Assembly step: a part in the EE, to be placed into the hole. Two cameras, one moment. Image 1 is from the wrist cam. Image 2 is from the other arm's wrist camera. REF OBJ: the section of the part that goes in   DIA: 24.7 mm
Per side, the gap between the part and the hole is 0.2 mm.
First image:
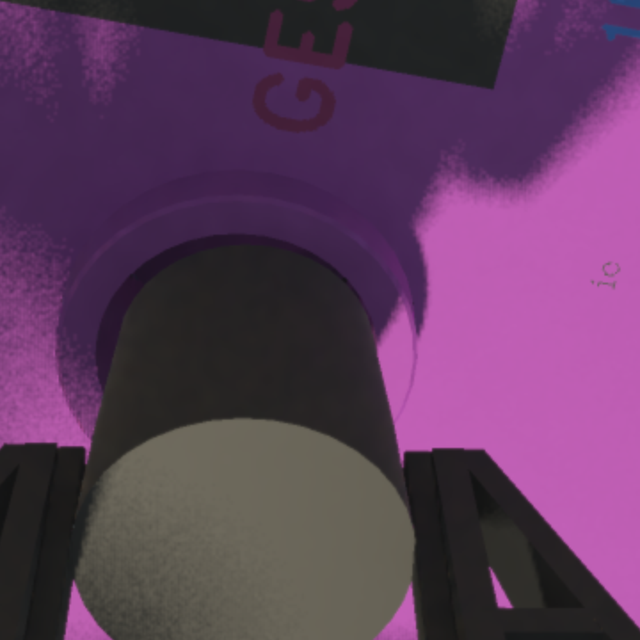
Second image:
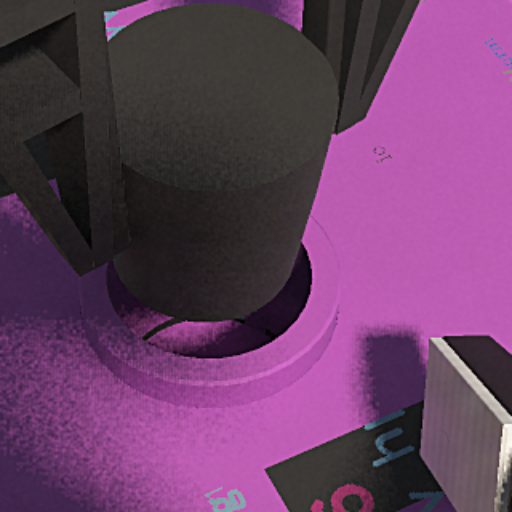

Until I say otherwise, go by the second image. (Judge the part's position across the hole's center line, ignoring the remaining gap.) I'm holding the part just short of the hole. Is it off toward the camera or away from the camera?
It's off away from the camera.
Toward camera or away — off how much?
2.3 mm away from the camera.
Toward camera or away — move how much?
2.3 mm toward the camera.
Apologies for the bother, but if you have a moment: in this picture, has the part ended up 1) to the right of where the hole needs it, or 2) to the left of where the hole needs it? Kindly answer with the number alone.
2
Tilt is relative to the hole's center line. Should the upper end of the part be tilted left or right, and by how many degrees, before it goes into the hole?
Left, 2 degrees
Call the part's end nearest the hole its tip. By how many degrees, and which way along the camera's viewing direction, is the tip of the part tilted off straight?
3° away from the camera
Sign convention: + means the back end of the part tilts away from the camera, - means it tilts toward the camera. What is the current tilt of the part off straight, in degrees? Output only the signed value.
-3
